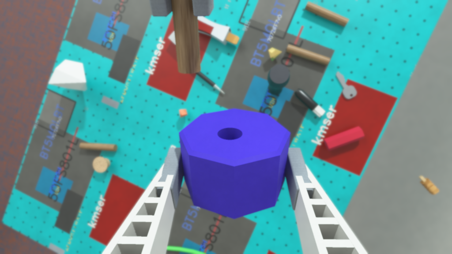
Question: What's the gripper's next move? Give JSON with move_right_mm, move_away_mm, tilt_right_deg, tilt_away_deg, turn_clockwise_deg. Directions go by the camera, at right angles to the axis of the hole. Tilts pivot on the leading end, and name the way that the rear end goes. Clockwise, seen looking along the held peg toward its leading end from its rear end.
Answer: {"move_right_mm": 19.1, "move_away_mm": -28.4, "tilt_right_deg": 0, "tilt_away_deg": 0, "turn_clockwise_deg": 0}
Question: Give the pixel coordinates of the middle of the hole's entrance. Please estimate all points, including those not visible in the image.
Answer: (229, 133)
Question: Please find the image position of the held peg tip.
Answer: (189, 70)
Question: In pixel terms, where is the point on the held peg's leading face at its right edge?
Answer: (200, 70)
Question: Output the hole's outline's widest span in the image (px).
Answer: 25 px
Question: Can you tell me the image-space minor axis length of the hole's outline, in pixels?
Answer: 12 px
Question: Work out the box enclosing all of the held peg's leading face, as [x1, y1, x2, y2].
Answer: [178, 67, 200, 73]
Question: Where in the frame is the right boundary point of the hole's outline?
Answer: (242, 132)
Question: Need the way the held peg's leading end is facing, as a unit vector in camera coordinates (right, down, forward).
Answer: [0.01, 0.88, 0.47]
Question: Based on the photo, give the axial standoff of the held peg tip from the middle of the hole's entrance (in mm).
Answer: 24 mm
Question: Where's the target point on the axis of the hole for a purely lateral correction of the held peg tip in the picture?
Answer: (229, 86)
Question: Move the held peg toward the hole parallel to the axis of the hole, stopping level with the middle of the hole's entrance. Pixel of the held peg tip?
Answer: (193, 111)
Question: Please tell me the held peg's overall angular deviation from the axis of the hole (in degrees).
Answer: 0°
